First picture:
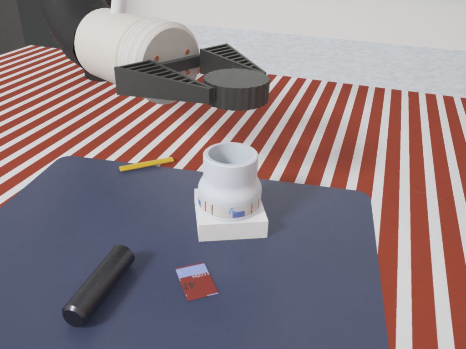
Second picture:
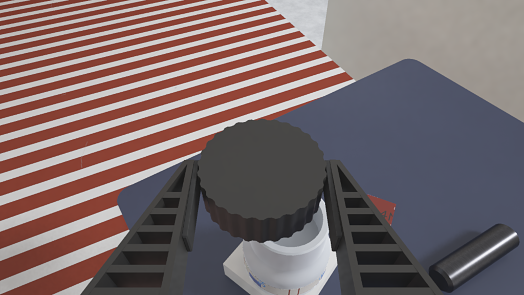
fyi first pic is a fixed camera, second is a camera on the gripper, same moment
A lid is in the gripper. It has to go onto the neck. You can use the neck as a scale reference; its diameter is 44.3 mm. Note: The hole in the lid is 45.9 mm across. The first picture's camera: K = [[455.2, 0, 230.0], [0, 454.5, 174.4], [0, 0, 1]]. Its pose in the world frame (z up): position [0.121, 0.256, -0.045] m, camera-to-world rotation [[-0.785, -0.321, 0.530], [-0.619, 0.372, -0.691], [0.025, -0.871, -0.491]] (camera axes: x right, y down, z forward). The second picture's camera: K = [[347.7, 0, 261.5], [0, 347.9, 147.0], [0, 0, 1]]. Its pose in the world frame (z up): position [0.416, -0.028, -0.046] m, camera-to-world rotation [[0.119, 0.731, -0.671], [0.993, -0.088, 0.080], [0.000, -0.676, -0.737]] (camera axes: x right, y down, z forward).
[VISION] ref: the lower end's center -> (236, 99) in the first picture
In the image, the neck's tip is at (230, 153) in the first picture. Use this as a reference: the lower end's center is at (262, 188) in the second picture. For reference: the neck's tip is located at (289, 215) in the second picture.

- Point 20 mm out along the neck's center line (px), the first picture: (231, 130)
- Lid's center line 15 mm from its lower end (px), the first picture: (236, 80)
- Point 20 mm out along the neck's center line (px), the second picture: (291, 194)
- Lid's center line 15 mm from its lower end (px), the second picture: (262, 166)
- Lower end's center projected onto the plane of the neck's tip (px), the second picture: (262, 232)
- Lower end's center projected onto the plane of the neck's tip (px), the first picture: (234, 144)
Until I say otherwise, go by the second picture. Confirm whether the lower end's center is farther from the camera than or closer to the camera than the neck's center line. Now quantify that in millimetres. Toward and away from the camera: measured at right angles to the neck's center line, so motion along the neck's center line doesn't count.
Closer, 11.3 mm
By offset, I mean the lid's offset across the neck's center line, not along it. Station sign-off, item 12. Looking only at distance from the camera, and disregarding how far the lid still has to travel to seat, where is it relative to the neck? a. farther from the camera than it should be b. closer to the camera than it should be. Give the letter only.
b
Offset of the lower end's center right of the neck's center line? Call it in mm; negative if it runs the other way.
-13.9
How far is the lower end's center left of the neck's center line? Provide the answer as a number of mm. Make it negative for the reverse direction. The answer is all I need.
13.9
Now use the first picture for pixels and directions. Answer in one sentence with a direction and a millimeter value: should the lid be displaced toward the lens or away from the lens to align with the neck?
It should be displaced 17.7 mm toward the lens.
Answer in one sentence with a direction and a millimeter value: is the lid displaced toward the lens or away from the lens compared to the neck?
It is displaced 17.7 mm away from the lens.
